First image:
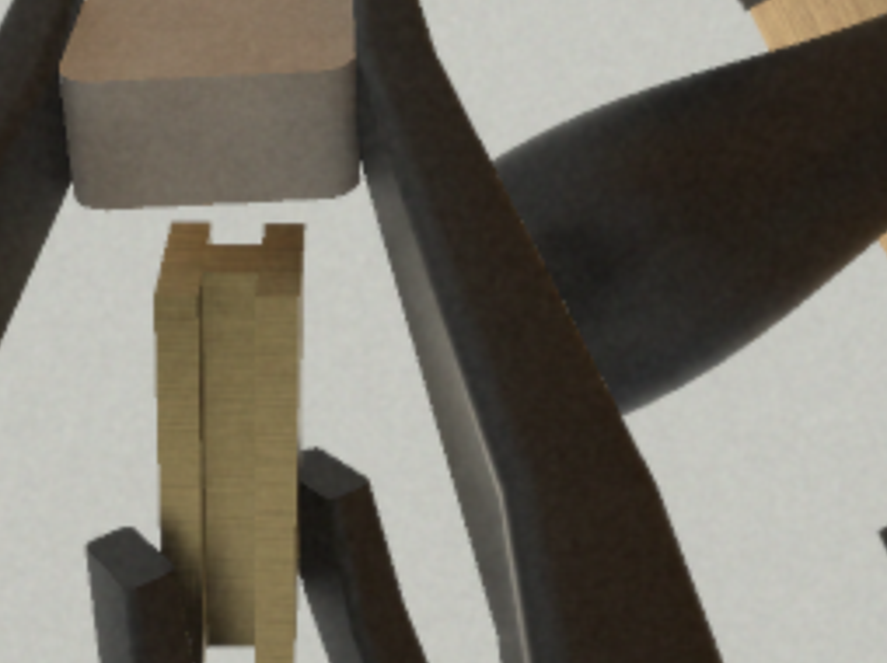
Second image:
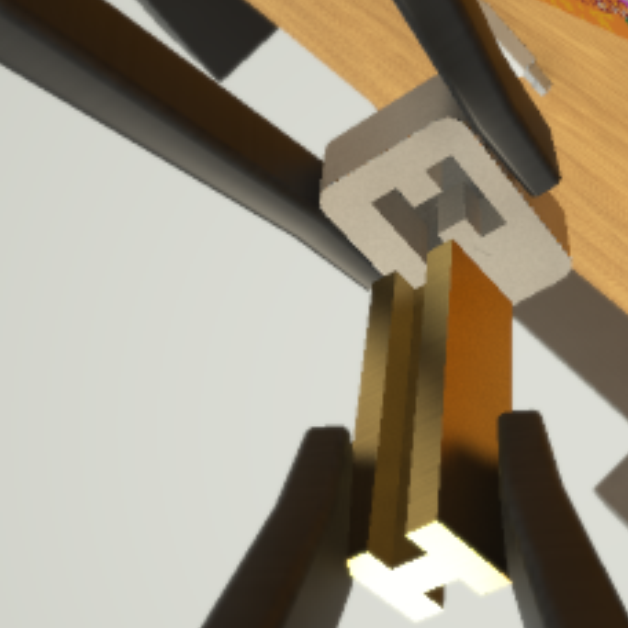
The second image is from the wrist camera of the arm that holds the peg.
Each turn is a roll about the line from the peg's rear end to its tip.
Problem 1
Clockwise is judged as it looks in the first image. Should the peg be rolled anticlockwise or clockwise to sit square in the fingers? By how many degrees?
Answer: anticlockwise, 31°
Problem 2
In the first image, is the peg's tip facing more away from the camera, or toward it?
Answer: toward
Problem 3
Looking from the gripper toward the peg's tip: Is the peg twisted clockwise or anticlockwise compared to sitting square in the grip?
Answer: anticlockwise
